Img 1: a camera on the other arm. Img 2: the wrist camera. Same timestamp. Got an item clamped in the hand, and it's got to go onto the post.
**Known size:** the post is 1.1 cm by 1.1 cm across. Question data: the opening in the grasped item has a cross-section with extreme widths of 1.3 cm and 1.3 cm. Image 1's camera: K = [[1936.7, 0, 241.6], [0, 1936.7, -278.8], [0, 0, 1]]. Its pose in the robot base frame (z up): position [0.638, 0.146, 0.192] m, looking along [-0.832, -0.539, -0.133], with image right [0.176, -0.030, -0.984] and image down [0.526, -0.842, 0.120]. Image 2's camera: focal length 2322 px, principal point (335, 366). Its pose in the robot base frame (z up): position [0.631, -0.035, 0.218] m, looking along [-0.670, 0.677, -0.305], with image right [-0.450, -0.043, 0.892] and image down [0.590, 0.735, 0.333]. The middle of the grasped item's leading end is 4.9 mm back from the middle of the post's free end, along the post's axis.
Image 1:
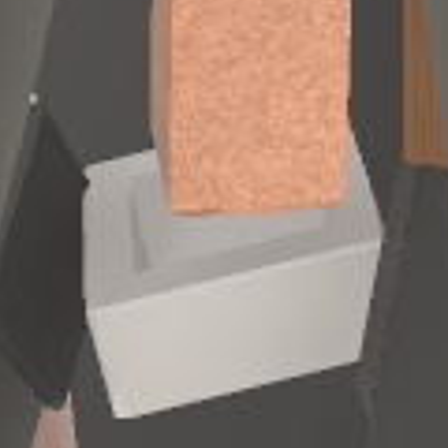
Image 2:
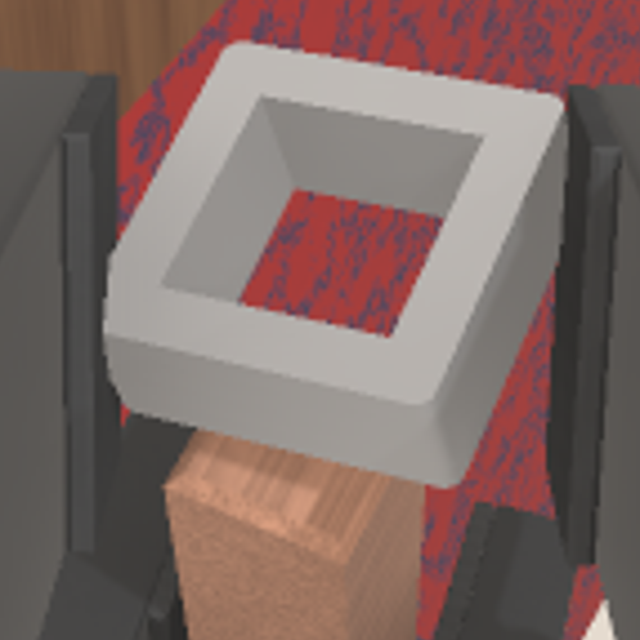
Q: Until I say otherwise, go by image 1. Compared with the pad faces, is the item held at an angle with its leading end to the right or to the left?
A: left
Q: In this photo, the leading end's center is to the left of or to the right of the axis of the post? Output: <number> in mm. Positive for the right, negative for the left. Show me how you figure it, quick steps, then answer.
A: Leading end at (223, 200), post at (244, 178)
Gap along the axis ≈ 4.9 mm
Pushed straight on, it lands at (224, 134)
Its miss has a component of 21.0 px to the left
Scale that way ≈ 15.08 px/mm
Offset = 21.0 / 15.08 = 1.4 mm
Answer: -1.4
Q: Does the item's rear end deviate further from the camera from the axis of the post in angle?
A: yes
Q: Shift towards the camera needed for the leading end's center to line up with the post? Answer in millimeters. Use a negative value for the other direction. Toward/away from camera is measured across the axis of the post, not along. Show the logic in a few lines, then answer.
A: Image 1: leading end at (223, 200), post at (244, 178)
Image 2: leading end at (355, 301), post at (297, 436)
Let g be the gap along the axis, d the offset away from image 1's camera, and s the offset to the right in image 1
s ≈ -1.4 mm
In image 1 it looks 1.5 mm out along the axis: 0.89 g - 0.46 d = 1.5
In image 2 it looks 7.1 mm out along the axis: 0.46 g + 0.84 d + 0.3 s = 7.1
Solving: g = 4.9 mm, d = 6.3 mm
Answer: 6.3
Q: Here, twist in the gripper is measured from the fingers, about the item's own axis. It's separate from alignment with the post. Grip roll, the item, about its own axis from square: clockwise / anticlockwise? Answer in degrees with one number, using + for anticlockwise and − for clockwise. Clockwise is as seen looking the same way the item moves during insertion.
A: -22
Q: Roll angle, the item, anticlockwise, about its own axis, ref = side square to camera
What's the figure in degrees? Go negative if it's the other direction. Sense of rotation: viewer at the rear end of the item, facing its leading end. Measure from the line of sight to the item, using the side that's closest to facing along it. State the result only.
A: 2
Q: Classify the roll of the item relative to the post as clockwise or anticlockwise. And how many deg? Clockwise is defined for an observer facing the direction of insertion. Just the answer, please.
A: 3° anticlockwise
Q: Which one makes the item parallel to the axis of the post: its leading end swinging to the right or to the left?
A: right
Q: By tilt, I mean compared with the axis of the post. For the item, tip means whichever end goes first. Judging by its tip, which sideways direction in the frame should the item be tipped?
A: Right
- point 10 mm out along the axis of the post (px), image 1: (242, 316)
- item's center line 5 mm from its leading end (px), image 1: (239, 263)
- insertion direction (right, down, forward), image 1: [0.02, -0.97, -0.24]
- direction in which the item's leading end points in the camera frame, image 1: [-0.22, -0.94, -0.27]
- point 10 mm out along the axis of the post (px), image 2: (293, 347)
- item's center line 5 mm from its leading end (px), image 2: (335, 247)
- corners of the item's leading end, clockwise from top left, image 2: (265, 132), (589, 193), (458, 495), (119, 411)
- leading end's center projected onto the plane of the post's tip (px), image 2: (355, 346)
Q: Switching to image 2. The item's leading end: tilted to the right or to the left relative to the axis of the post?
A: right
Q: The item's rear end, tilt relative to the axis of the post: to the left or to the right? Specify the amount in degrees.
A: 12° left
